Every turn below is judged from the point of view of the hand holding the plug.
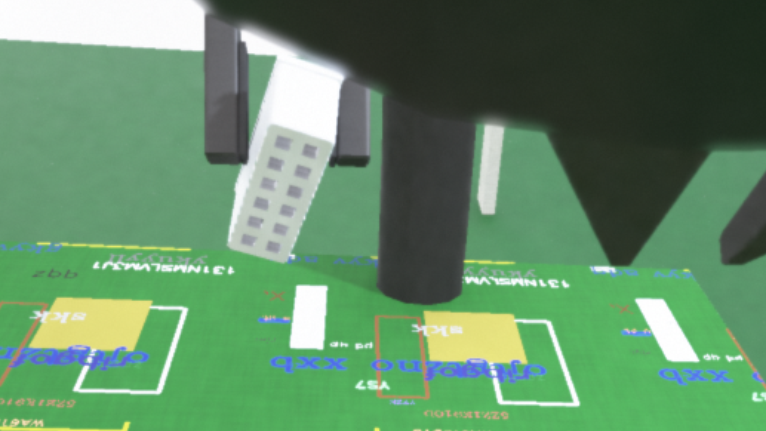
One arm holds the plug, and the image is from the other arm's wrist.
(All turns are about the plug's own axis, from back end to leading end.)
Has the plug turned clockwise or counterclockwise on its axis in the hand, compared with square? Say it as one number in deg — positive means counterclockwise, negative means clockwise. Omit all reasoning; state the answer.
17
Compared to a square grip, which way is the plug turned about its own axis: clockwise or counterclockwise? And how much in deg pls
17 deg counterclockwise
